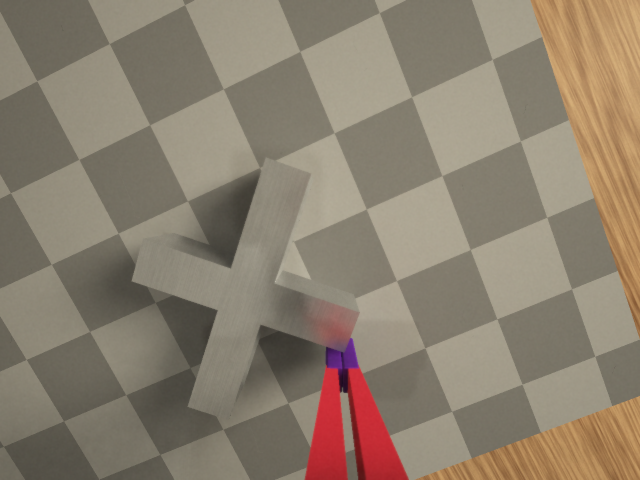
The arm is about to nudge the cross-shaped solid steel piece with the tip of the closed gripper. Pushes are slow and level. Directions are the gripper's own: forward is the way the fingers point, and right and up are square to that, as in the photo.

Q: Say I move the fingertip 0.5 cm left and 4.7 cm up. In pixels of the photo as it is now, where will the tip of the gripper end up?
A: (331, 268)

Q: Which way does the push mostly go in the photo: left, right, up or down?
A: up

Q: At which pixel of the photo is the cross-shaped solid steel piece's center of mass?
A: (253, 288)

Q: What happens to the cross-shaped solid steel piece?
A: It slides, and turns counterclockwise by about 30° (seen from above).

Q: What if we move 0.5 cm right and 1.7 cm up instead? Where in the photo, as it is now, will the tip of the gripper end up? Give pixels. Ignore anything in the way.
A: (347, 320)
